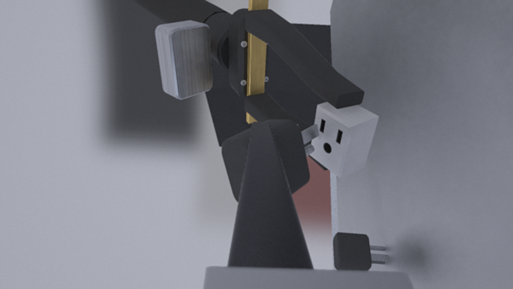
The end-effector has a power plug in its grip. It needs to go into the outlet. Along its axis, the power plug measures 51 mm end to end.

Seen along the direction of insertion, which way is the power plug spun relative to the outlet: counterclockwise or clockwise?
It's spun counterclockwise.

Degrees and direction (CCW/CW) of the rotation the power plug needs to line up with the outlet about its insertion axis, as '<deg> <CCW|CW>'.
23 CW

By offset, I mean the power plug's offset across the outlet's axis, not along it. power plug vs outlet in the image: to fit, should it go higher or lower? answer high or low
low

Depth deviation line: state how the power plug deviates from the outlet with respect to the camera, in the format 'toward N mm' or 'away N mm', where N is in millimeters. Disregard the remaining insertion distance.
away 5.0 mm

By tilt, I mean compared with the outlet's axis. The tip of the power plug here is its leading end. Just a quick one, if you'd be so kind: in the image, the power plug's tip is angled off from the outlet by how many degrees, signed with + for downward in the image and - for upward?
-7°

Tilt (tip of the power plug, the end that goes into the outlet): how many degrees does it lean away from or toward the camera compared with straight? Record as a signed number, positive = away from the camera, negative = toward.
11°

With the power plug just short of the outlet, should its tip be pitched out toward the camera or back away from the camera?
Out toward the camera
